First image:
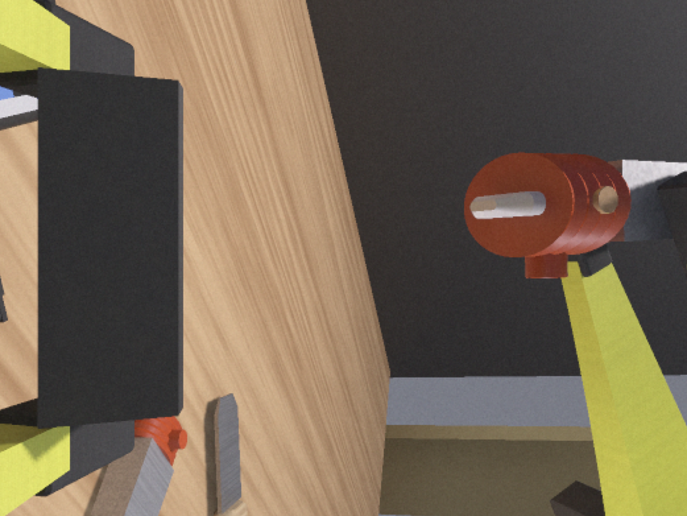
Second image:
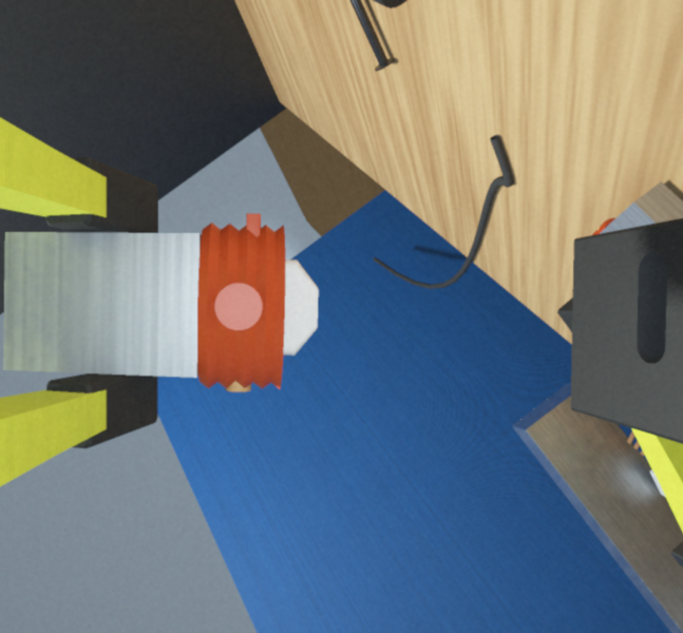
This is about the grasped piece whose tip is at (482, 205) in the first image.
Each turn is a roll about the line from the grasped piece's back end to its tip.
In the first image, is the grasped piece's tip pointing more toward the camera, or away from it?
toward
